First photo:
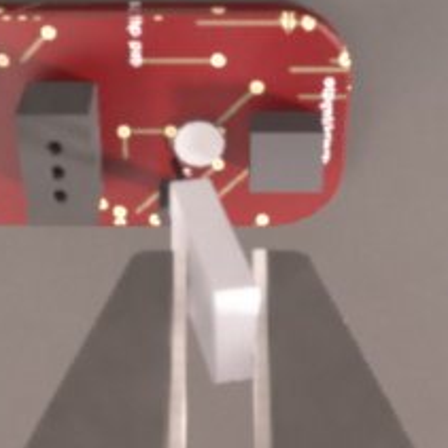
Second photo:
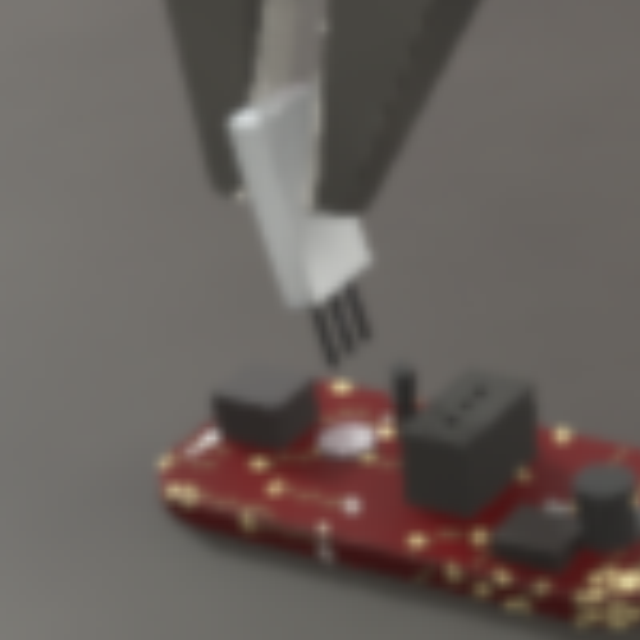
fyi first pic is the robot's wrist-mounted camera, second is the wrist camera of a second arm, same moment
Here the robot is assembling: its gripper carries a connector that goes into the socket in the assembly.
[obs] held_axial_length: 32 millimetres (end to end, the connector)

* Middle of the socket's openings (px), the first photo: [57, 173]
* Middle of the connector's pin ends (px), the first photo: [175, 186]
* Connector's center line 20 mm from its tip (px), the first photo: [210, 273]
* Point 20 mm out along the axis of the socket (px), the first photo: [34, 260]
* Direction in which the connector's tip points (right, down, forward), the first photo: [-0.21, -0.58, 0.79]
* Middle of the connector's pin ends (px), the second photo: [350, 353]
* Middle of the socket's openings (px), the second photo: [466, 405]
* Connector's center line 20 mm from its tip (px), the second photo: [301, 198]
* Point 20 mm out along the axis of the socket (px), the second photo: [453, 252]
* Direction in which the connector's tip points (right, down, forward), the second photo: [0.24, 0.90, 0.37]
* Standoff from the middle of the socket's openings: 4 mm
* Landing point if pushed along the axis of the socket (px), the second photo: [354, 383]
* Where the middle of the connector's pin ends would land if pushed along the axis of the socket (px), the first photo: [177, 170]

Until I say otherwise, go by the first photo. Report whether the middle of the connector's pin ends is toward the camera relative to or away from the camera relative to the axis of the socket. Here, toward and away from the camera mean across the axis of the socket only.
Toward

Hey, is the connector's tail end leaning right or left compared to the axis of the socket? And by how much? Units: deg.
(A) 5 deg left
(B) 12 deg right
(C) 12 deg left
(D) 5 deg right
B

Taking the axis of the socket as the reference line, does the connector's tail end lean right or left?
Right

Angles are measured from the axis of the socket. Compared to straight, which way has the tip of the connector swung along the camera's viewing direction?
Away from the camera

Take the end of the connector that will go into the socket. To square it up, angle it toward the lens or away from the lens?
Toward the lens

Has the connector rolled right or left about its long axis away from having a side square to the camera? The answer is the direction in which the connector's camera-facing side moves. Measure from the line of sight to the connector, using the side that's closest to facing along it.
Right

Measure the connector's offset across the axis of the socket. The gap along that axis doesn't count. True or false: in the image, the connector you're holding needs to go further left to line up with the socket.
True

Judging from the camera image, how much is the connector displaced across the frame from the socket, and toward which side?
15 mm toward the right

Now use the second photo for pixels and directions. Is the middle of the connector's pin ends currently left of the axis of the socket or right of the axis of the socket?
Left
